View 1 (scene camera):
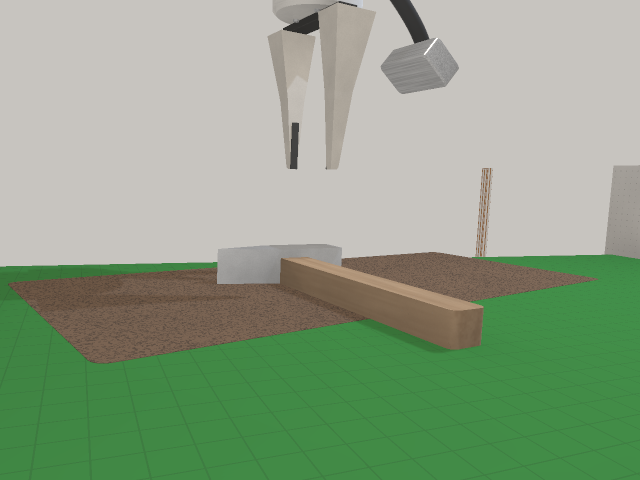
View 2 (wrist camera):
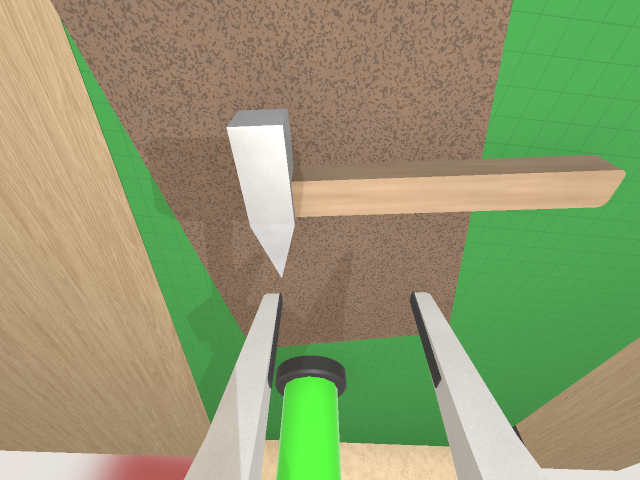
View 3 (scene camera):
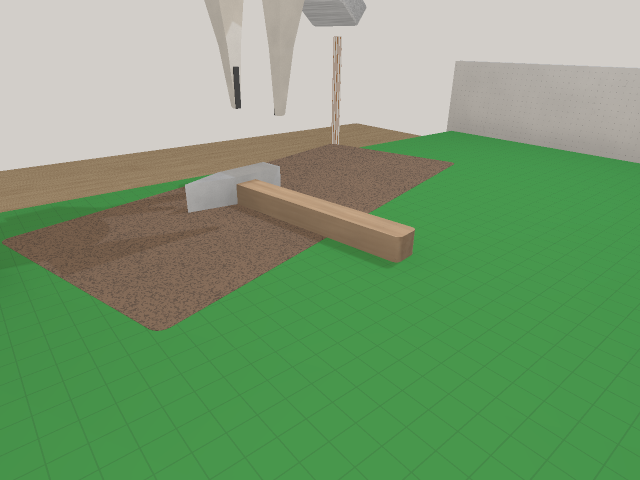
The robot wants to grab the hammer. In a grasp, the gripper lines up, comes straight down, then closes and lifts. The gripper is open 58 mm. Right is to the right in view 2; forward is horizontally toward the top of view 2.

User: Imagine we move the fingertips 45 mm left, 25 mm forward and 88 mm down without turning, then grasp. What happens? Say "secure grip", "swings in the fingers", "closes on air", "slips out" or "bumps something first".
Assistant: secure grip

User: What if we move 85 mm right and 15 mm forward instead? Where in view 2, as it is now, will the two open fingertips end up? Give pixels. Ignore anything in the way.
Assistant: (481, 275) and (621, 274)

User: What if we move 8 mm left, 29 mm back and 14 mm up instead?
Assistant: (266, 358) and (388, 358)

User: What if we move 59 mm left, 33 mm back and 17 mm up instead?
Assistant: (160, 369) and (281, 368)

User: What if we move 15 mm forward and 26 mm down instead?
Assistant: (285, 235) and (404, 234)
